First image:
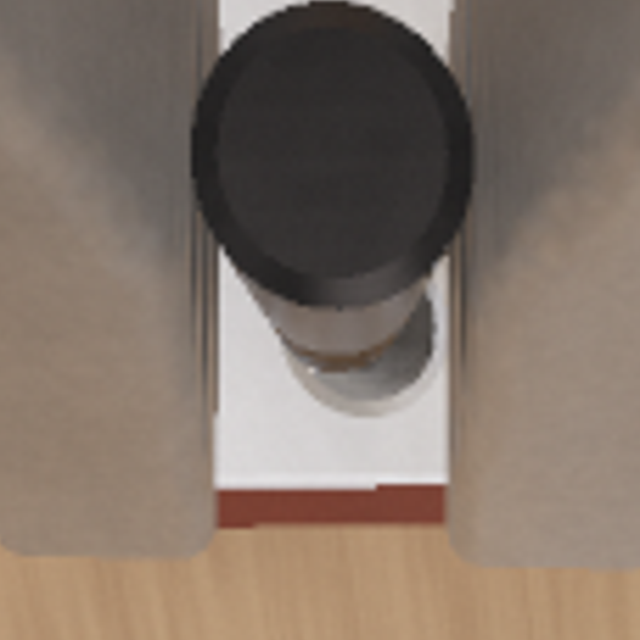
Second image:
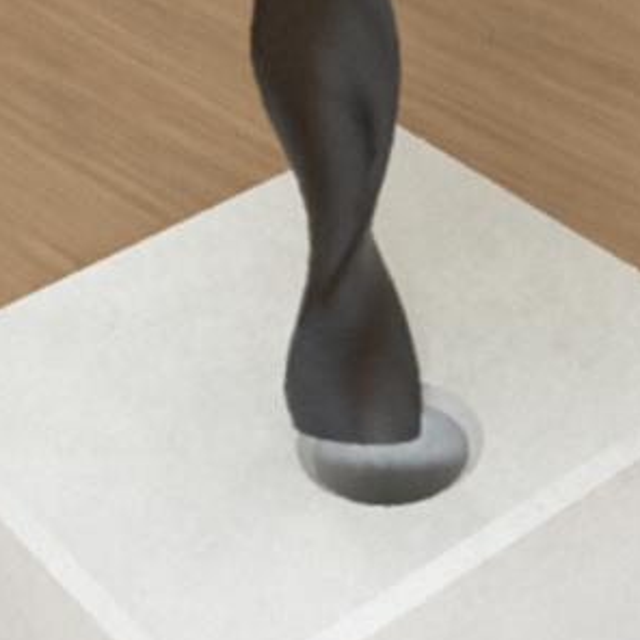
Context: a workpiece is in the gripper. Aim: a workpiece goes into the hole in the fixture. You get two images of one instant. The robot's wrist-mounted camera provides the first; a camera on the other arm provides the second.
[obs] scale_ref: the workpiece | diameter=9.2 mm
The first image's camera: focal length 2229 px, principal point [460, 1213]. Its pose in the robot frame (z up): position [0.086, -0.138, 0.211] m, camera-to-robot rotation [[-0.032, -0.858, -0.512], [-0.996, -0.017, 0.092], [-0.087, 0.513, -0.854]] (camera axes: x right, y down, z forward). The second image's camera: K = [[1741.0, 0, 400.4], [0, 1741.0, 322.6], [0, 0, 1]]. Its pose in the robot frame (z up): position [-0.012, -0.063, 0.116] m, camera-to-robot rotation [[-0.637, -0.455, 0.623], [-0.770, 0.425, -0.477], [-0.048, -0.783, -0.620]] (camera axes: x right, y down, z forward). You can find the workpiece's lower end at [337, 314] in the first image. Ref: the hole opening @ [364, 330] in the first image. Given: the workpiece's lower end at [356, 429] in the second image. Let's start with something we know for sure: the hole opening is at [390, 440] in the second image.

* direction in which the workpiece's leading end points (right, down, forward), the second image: [0.06, 0.91, 0.41]
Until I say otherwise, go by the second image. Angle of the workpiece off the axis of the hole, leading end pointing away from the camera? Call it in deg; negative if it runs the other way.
-14
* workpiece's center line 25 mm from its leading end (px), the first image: [336, 293]
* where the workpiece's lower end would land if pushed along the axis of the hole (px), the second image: [357, 442]
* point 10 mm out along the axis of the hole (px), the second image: [382, 324]
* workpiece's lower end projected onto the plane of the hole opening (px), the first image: [339, 311]
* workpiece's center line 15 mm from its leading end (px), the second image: [339, 220]
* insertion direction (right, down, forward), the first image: [0.09, -0.51, 0.85]
